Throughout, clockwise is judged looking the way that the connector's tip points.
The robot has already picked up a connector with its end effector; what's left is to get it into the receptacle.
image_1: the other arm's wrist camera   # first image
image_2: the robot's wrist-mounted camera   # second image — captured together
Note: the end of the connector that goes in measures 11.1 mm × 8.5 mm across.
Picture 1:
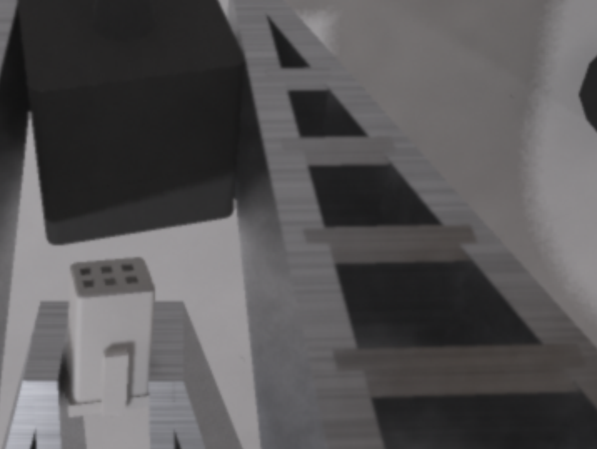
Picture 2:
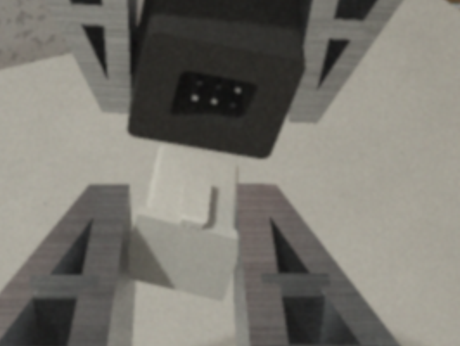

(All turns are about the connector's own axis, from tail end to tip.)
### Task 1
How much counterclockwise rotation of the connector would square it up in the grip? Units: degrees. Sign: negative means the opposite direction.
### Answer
15
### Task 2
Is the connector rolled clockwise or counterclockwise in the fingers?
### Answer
Clockwise
